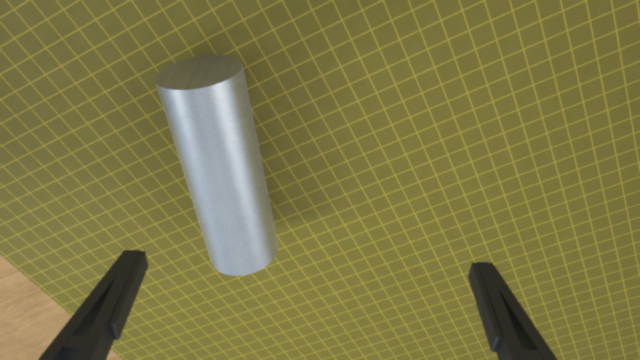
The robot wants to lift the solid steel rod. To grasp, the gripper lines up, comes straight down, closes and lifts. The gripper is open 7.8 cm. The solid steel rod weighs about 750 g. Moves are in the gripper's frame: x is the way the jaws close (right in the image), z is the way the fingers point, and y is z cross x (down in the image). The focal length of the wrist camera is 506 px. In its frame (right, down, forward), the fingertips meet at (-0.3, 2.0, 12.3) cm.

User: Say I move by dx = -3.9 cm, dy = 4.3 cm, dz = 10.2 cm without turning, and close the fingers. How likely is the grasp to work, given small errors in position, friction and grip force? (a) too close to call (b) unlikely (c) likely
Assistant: a

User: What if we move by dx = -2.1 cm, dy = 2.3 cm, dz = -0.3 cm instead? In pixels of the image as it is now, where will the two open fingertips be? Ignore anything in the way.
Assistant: (77, 327) and (375, 337)

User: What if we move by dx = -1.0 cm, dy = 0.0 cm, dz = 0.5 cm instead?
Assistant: (112, 241) and (424, 252)

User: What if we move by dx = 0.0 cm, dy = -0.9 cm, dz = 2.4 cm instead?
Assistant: (167, 171) and (456, 182)

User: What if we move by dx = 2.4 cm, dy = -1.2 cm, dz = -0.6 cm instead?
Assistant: (242, 243) and (595, 255)

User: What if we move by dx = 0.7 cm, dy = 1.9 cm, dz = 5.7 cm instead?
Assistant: (221, 183) and (439, 191)
